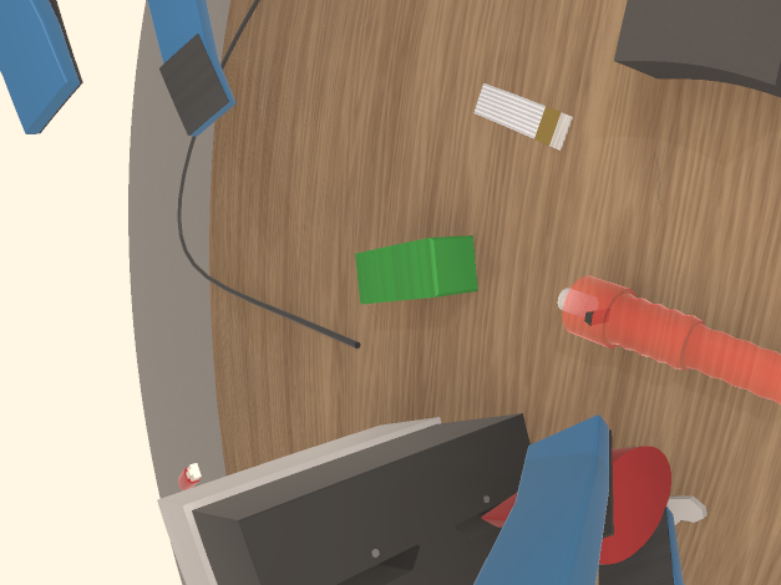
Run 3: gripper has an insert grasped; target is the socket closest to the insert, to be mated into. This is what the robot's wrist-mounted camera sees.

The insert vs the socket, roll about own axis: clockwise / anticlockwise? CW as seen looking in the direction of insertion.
anticlockwise
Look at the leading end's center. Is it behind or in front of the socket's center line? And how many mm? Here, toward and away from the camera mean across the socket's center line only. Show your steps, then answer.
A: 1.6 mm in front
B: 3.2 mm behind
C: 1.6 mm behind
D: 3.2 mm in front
Leading end at (513, 504), socket at (491, 518)
Gap along the axis ≈ 10.3 mm
Pushed straight in, it lands at (487, 504)
Its miss has a component of 4.2 px toward the viewer
Scale that way ≈ 2.66 px/mm
Offset = 4.2 / 2.66 = 1.6 mm
Final answer: A
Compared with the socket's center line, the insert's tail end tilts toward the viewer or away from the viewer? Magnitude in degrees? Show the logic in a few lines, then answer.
If it were straight, the insert would be seen about 44° from end-on
It's seen about 47° from end-on
Its tail end leans 47 - 44 = 3° away from the viewer, so its leading end points toward the viewer
Final answer: away, 3°
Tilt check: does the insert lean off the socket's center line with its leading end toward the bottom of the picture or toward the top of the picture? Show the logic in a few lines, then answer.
Leading end at (513, 504)
30 mm back along its center line: (606, 502)
If it were straight, that would be at (602, 506)
The difference has a component of 3.6 px toward the top of the picture
At about 4.24 px/mm, that's 3.6 / 4.24 = 0.8 mm
Its tail end leans asin(0.8 / 30) = 2° that way, so its leading end points toward the bottom of the picture
Final answer: down
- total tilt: 4°
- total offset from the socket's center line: 4.1 mm
